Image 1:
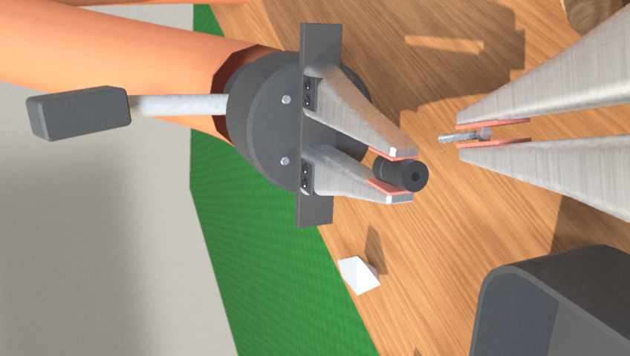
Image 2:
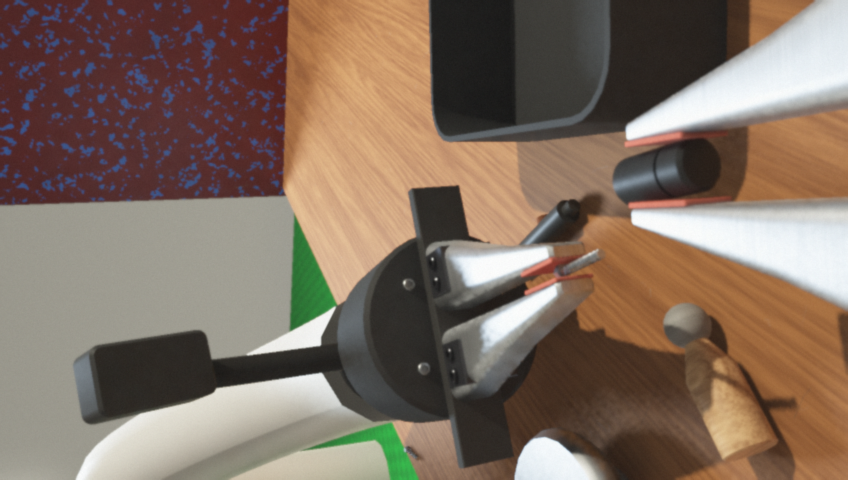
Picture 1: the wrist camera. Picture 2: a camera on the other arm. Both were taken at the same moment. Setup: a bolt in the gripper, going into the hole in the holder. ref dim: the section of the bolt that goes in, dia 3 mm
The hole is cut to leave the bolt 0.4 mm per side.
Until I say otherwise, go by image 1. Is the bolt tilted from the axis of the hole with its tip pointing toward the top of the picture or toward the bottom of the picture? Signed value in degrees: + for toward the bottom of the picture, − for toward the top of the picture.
10
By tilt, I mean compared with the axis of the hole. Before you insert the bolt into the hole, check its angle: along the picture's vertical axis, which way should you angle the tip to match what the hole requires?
Up
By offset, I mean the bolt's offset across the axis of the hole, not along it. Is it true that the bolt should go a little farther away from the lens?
Yes
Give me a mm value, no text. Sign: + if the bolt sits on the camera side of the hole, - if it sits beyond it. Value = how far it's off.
5.5
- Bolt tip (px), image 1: [441, 138]
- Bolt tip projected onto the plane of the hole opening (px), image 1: [414, 133]
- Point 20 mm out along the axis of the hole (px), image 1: [447, 186]
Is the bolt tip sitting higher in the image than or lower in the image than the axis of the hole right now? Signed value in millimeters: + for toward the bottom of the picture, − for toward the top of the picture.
-16.0
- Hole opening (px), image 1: [415, 176]
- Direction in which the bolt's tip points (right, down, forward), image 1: [-0.41, 0.00, 0.91]
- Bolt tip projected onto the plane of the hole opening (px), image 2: [639, 248]
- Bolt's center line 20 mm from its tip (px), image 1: [480, 134]
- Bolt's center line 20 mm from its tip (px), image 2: [565, 270]
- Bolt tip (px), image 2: [601, 253]
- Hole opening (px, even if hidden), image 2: [633, 181]
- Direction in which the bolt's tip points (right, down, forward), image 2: [0.30, -0.27, -0.91]
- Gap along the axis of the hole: 16.5 mm
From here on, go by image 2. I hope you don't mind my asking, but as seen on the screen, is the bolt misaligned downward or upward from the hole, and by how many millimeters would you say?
Downward, 16.8 mm
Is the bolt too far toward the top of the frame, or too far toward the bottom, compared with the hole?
Too far toward the bottom
